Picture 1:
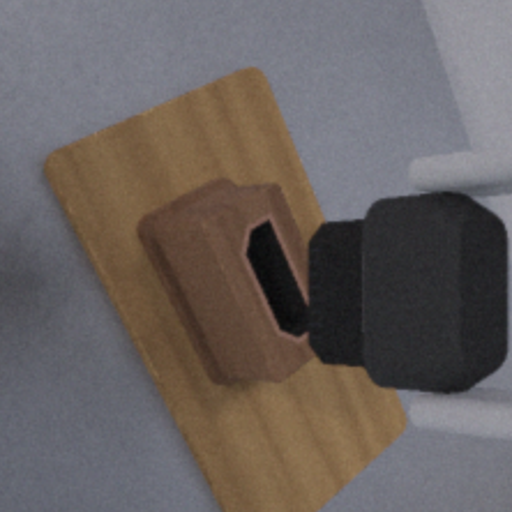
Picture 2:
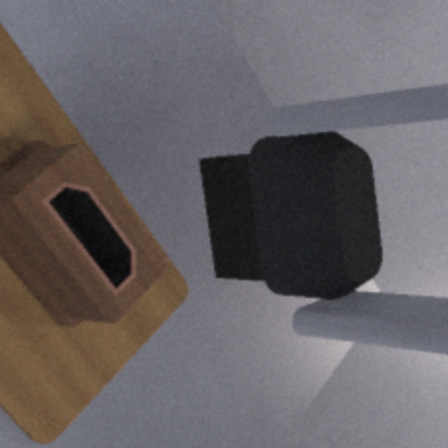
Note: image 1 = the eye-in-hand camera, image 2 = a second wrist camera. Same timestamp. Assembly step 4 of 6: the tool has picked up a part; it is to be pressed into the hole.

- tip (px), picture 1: (325, 293)
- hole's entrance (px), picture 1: (278, 283)
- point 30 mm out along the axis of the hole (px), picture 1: (382, 285)
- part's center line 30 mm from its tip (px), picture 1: (455, 292)
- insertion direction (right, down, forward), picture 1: [-0.76, -0.01, 0.65]
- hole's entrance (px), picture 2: (96, 234)
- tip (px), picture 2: (221, 215)
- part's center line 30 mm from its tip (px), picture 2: (333, 214)
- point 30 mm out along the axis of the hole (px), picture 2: (181, 233)
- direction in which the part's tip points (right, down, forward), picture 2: [-0.75, 0.01, 0.66]
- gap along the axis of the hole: 28.2 mm
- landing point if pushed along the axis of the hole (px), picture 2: (141, 218)
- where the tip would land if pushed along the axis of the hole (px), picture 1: (228, 290)

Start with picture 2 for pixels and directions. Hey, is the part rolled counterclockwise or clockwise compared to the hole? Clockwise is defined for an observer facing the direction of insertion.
clockwise

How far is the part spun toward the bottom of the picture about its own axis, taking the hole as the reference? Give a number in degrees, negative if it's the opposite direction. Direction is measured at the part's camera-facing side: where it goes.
-29

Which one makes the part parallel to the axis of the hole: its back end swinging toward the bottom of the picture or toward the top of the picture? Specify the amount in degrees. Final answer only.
up, 1°

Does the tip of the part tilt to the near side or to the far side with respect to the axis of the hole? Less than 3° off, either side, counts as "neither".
neither

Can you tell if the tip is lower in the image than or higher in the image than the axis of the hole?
higher

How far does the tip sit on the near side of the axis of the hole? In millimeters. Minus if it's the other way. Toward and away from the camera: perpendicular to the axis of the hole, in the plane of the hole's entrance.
-10.9

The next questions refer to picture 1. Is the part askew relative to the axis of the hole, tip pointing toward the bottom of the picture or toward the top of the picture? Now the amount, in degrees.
down, 1°
